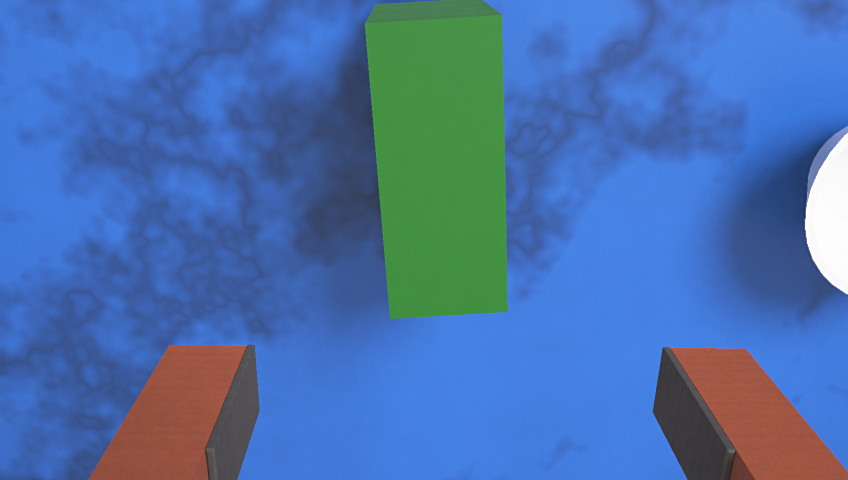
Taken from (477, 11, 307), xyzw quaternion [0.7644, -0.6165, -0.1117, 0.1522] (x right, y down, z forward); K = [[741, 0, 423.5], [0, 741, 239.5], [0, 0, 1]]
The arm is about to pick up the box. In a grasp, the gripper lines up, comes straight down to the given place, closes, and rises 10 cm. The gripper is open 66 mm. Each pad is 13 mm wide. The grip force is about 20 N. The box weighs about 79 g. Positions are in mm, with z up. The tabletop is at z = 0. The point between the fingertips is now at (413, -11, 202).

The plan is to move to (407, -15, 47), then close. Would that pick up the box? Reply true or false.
true

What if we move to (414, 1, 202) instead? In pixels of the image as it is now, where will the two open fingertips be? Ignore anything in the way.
(187, 360) and (591, 362)

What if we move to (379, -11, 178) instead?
(257, 455) and (568, 456)
